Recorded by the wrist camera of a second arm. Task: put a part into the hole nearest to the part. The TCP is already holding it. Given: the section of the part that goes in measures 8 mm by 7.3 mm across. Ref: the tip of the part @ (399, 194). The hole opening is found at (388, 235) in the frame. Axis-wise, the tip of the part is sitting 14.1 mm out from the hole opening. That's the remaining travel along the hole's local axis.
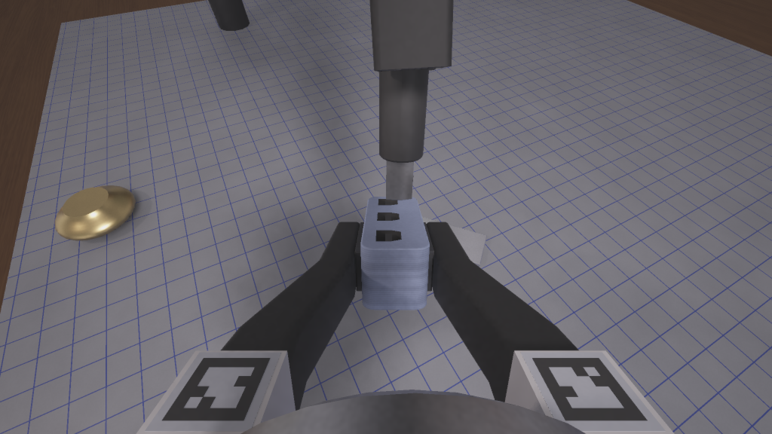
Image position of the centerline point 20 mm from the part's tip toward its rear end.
(402, 126)

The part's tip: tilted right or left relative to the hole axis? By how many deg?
1° left

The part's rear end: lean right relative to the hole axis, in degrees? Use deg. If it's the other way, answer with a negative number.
1

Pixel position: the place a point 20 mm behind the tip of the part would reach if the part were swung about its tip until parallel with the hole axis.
(400, 123)

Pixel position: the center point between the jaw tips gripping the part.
(408, 70)

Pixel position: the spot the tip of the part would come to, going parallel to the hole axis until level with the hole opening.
(399, 238)

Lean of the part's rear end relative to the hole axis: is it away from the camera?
No

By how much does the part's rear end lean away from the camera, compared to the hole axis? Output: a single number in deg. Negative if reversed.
-9

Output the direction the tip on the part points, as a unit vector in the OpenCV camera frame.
[-0.01, 0.87, 0.50]

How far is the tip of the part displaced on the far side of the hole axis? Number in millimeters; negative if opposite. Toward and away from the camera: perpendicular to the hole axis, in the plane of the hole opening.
-2.2

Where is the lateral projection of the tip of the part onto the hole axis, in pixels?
(388, 192)
